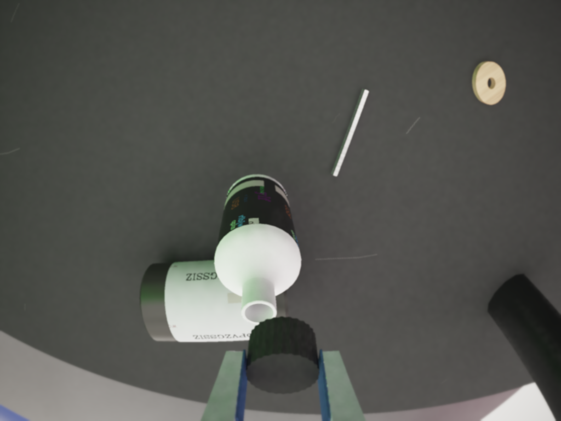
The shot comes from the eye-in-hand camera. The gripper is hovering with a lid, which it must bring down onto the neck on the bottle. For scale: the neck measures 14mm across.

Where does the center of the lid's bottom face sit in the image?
x=282, y=339
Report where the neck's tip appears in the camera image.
x=259, y=313
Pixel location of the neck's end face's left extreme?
x=241, y=314
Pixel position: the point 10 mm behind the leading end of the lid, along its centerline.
x=282, y=364
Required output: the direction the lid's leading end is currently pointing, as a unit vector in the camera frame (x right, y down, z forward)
[0.00, -0.39, 0.92]
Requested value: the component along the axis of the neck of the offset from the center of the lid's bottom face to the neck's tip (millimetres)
23
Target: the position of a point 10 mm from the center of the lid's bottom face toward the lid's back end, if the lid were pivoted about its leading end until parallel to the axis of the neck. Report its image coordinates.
x=285, y=365
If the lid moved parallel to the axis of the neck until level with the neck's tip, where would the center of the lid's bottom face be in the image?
x=277, y=290
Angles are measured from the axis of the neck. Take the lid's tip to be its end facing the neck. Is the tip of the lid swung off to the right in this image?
Yes.
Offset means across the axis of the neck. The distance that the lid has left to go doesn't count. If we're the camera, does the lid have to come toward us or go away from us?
away from us
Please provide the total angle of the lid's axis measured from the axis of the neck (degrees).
6.2
